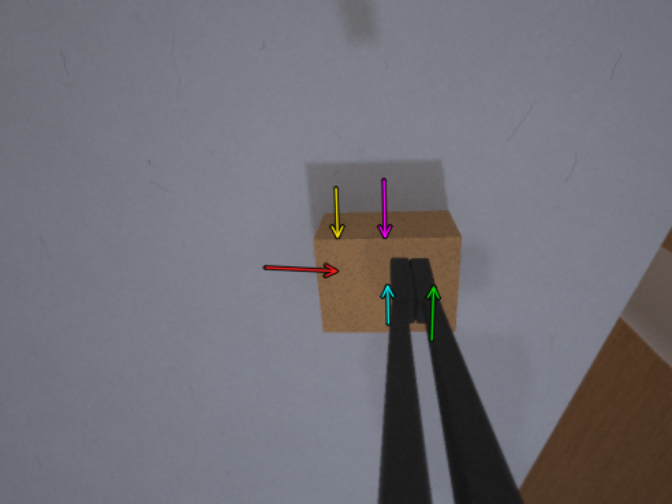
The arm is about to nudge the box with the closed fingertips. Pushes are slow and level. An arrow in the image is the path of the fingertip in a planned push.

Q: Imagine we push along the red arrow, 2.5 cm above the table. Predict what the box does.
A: It slides along with almost no turn.
